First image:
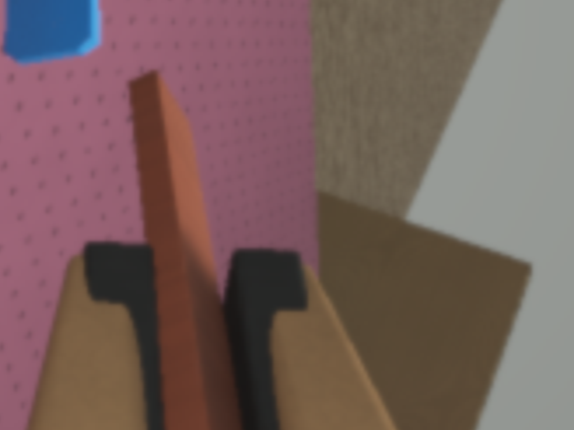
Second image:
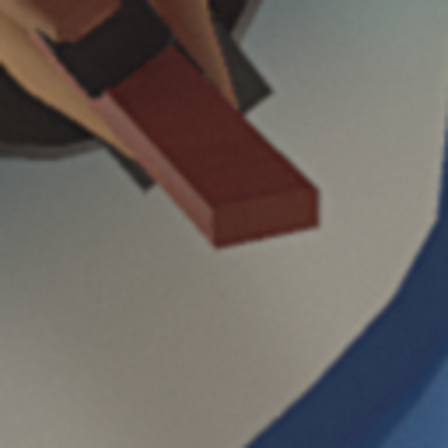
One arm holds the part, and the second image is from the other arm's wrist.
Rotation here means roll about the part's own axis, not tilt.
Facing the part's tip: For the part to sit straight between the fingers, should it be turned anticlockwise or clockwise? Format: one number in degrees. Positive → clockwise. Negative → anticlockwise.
-32
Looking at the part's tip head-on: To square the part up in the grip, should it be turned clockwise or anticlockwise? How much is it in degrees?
anticlockwise, 32 degrees
